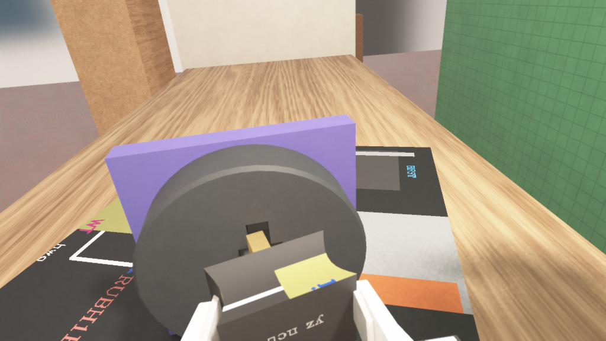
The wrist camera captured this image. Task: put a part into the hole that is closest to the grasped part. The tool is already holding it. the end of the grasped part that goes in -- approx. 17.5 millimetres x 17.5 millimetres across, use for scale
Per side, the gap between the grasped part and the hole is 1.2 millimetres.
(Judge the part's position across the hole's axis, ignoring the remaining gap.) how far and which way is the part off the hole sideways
1.8 mm left

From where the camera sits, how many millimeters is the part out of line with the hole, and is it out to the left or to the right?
1.8 mm, to the left

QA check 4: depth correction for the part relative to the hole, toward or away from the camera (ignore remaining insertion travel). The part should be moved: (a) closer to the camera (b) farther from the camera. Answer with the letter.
a

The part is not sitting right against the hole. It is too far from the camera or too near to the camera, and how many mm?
Too far from the camera, by 1.3 mm.

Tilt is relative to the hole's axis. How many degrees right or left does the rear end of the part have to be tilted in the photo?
10.8° left.

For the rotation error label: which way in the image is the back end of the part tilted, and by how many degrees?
Right, 10.8°
